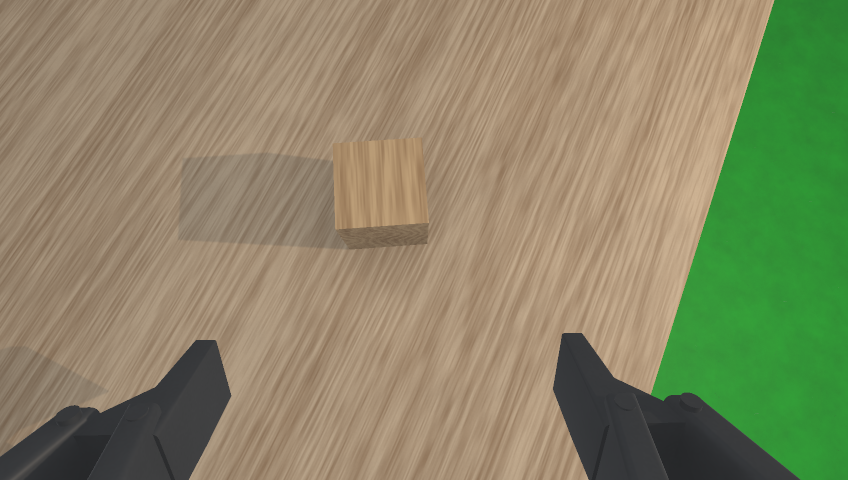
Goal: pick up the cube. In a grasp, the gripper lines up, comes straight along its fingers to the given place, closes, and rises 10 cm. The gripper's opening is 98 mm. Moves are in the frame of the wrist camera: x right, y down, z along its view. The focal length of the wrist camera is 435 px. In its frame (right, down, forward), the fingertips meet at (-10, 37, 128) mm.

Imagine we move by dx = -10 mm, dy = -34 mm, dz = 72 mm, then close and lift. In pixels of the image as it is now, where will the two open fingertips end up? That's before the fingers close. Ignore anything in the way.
(275, 249) and (488, 246)

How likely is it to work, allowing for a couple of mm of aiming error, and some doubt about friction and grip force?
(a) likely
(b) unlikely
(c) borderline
b

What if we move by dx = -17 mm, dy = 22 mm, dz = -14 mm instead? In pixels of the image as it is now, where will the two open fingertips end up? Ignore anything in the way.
(134, 468) and (507, 459)
